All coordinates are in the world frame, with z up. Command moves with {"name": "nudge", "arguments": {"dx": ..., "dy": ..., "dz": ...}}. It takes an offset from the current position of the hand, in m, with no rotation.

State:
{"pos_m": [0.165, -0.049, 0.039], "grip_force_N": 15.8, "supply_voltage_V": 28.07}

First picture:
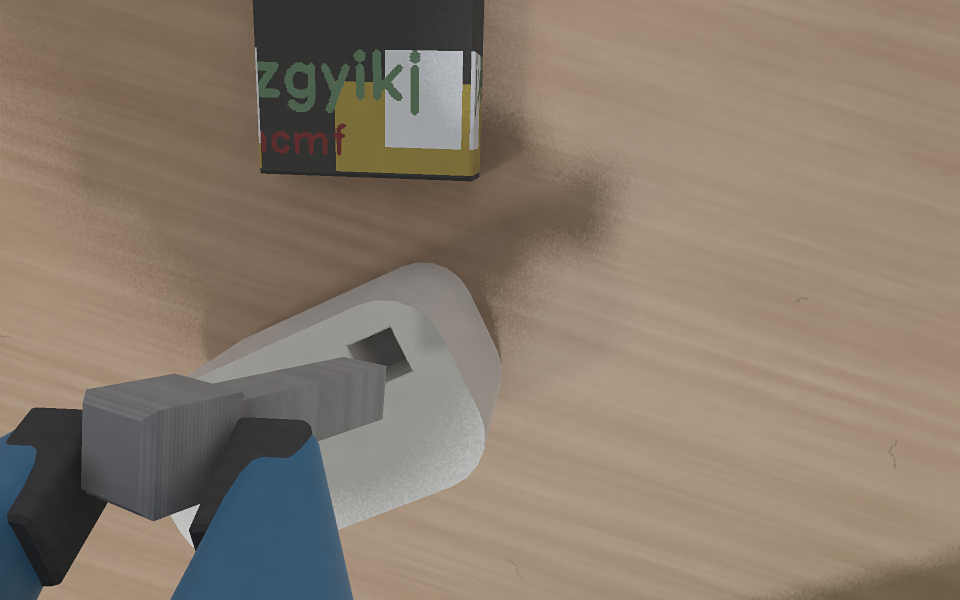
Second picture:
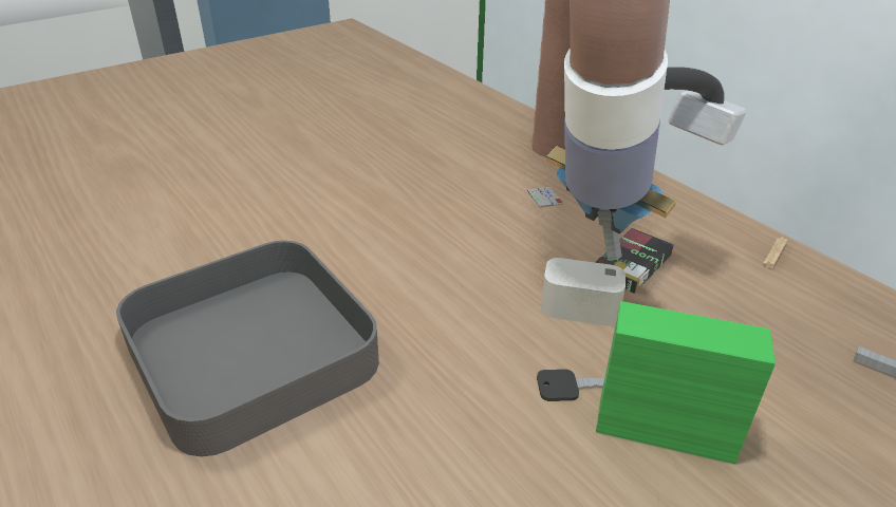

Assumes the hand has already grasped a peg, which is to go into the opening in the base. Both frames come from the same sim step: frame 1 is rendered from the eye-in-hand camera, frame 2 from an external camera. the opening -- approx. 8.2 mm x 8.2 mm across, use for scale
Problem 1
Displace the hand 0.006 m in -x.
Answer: {"name": "nudge", "arguments": {"dx": -0.006, "dy": 0.000, "dz": 0.000}}
